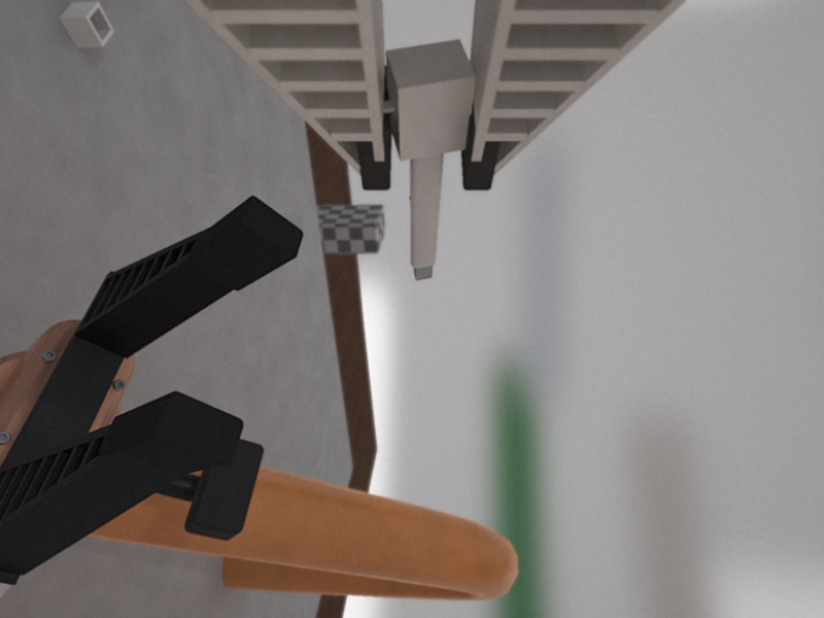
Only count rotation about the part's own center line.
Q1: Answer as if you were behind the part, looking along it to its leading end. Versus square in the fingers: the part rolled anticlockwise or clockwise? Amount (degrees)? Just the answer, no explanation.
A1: anticlockwise, 13°

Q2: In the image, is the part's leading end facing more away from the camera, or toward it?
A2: away

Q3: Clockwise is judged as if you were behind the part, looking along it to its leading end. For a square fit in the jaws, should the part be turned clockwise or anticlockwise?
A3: clockwise
